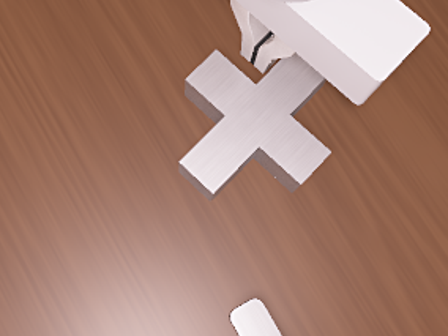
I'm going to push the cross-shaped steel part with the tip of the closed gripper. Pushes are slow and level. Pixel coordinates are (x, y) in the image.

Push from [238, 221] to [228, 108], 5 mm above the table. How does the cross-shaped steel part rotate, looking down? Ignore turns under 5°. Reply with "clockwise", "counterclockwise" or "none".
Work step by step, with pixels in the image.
In the image, it goes mostly up.
The center of mass is at [254, 122]. Projected to the push's height, it's at [252, 126].
The push's line passes left of the center of mass.
Pushing up, left of the center of mass, turns it clockwise.
Answer: clockwise
